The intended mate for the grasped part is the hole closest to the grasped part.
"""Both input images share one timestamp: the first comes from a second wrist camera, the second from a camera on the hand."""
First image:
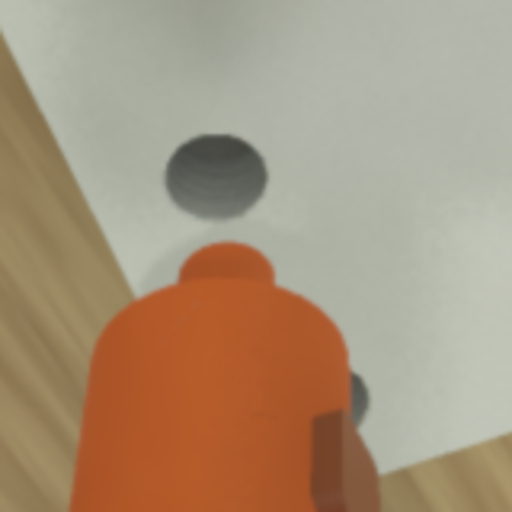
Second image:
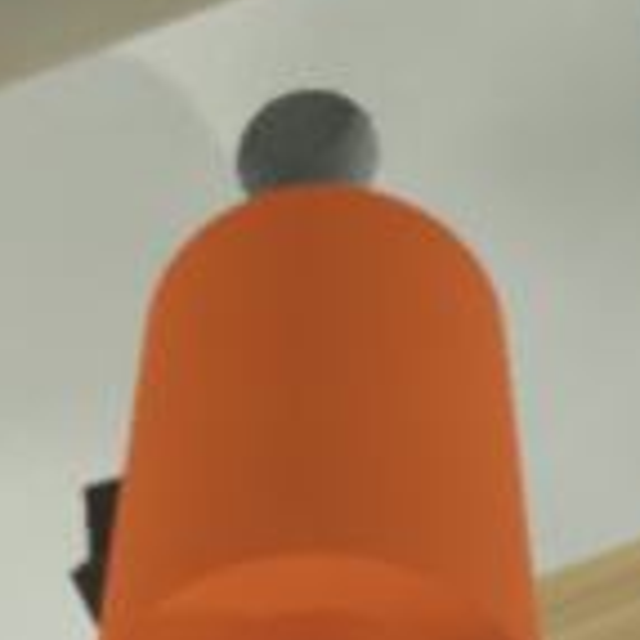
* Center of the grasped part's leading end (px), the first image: (227, 274)
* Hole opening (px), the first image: (215, 178)
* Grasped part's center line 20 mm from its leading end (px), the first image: (215, 456)
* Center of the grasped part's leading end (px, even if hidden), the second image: (326, 274)
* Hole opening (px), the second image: (309, 159)
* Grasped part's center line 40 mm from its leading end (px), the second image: (320, 614)
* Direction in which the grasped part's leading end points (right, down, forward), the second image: [0.01, -0.59, 0.81]
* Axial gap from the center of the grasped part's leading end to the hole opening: 1.4 cm
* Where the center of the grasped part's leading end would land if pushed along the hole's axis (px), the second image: (295, 184)
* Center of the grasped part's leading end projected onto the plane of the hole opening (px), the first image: (234, 185)
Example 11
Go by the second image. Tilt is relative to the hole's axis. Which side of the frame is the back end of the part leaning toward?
Left
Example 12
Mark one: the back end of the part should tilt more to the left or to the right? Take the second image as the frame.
right
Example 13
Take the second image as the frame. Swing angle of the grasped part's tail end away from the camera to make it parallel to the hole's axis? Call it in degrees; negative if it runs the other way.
3
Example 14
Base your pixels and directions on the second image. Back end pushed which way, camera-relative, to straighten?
Away from the camera.
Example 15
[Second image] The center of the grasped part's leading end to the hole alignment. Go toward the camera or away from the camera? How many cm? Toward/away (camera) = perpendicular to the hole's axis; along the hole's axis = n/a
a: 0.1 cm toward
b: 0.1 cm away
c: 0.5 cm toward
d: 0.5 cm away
a
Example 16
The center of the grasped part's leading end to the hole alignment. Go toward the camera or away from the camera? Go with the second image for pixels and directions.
Toward
